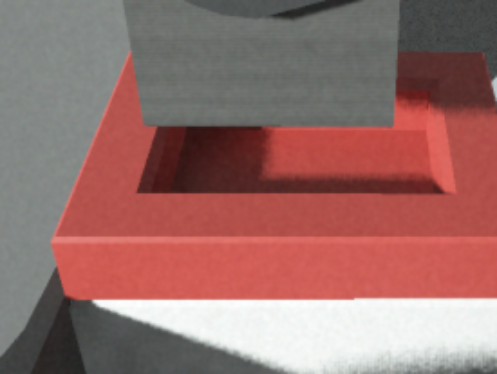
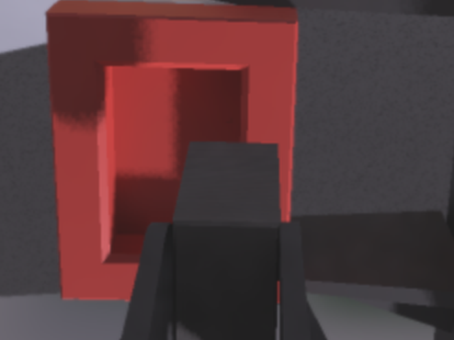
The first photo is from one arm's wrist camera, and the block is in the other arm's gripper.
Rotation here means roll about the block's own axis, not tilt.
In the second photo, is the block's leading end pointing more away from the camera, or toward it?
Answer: Away
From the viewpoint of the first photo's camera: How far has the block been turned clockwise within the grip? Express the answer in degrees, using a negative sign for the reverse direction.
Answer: 2
